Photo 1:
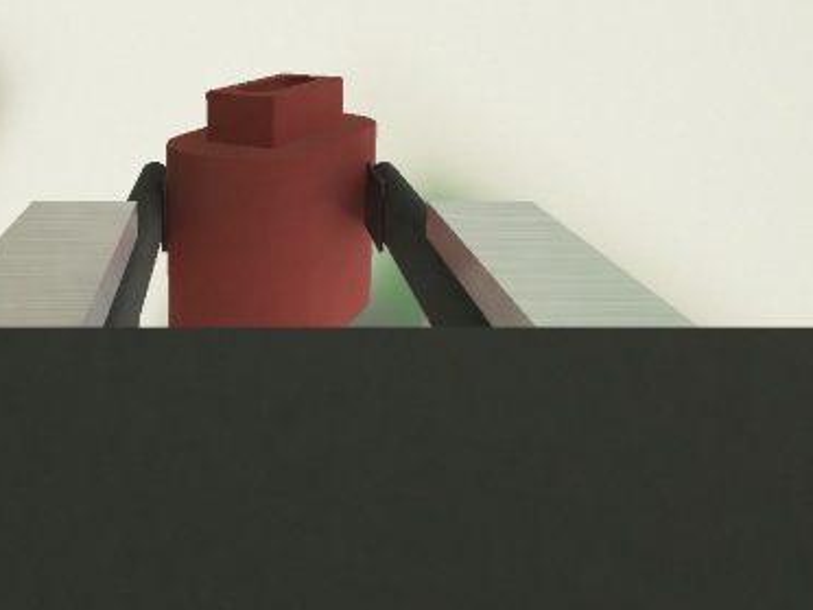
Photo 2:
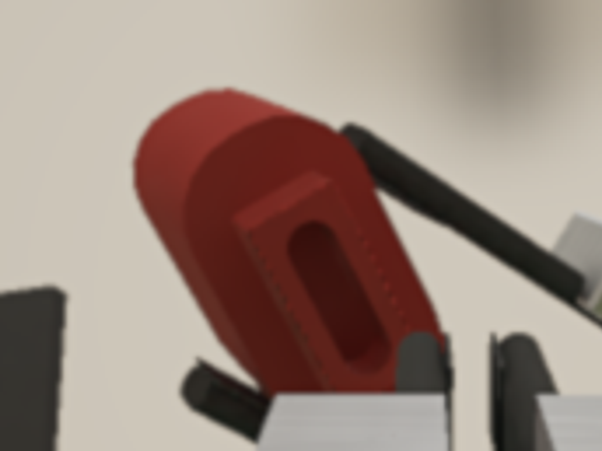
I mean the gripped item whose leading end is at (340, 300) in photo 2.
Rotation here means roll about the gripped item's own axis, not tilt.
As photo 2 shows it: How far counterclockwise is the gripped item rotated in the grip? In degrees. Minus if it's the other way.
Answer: -29.0
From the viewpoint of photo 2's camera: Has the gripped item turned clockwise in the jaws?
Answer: yes
